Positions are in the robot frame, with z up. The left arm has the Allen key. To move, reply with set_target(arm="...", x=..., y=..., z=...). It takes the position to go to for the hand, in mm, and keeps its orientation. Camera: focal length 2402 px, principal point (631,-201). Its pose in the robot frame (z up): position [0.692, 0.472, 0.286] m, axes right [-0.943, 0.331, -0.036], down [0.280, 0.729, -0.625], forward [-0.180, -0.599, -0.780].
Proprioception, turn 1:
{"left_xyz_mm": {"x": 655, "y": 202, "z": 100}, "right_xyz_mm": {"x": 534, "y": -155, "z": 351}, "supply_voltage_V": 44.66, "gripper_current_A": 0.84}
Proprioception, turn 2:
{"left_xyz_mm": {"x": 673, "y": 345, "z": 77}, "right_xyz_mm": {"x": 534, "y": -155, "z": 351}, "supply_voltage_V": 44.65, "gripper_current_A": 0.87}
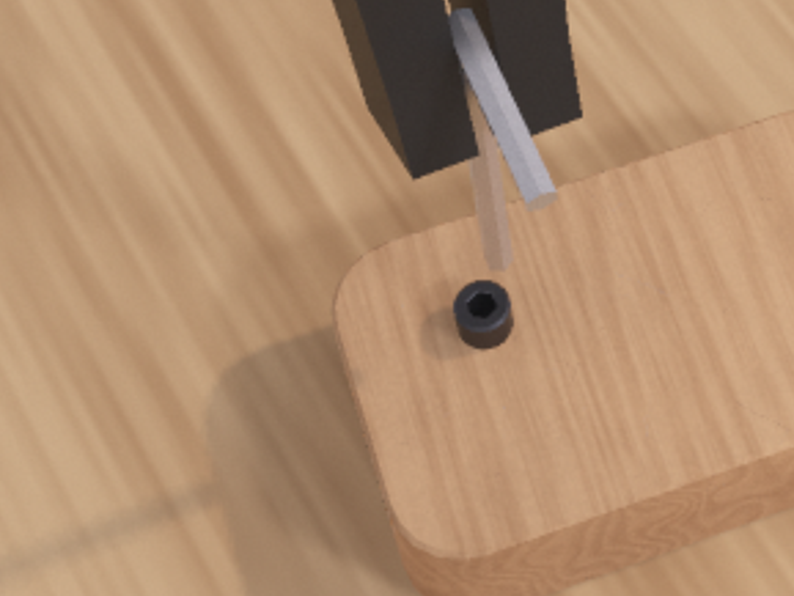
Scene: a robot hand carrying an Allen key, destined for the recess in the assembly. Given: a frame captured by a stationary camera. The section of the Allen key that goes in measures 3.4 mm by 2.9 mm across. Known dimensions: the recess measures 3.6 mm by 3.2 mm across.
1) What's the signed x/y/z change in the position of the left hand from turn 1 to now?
{"x": 18, "y": 143, "z": -23}

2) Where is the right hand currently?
{"x": 534, "y": -155, "z": 351}
